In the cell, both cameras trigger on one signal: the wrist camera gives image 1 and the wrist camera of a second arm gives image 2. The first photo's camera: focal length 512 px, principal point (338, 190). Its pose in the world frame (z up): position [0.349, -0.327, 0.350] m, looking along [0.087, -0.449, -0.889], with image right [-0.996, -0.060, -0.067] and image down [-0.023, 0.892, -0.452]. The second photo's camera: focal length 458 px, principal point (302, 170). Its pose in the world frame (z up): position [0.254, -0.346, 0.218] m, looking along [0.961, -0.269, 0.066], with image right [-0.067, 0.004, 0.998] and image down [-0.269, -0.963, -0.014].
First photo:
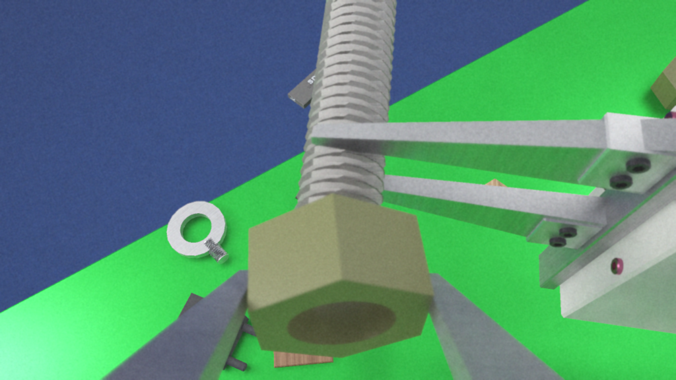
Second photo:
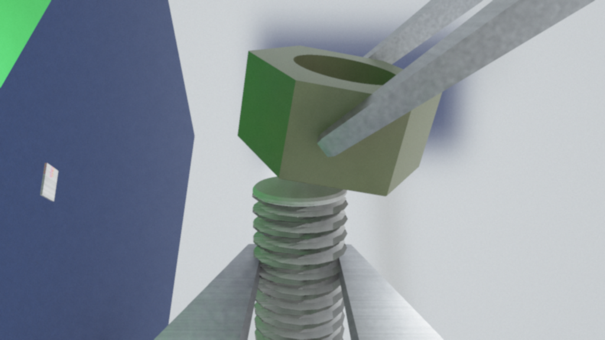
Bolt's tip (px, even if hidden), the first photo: (337, 225)
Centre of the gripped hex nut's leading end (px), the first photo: (333, 245)
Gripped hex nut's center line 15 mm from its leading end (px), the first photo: (339, 302)
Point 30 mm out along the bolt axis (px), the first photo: (324, 341)
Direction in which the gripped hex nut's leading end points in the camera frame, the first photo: [-0.09, -0.80, 0.59]
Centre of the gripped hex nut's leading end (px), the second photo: (329, 152)
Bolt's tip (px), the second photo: (299, 185)
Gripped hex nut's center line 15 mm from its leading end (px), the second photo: (342, 92)
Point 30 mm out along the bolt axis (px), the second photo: (300, 59)
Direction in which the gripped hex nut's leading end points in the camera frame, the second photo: [-0.18, 0.90, 0.41]
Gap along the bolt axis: 8.2 mm
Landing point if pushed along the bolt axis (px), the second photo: (328, 185)
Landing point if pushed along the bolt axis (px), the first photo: (337, 215)
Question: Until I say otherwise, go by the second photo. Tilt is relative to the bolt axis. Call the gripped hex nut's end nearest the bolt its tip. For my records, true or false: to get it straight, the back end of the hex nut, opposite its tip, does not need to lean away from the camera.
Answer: False
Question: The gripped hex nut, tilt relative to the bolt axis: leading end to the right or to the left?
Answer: Left
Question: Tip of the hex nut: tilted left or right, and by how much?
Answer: Left by 10°
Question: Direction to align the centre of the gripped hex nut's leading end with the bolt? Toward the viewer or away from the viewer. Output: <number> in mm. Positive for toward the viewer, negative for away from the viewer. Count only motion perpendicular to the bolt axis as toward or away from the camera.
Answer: 0.2
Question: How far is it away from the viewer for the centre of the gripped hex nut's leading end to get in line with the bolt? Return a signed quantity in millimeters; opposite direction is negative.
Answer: -0.2
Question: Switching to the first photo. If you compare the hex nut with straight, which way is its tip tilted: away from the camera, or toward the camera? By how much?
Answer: Away from the camera, 10 degrees
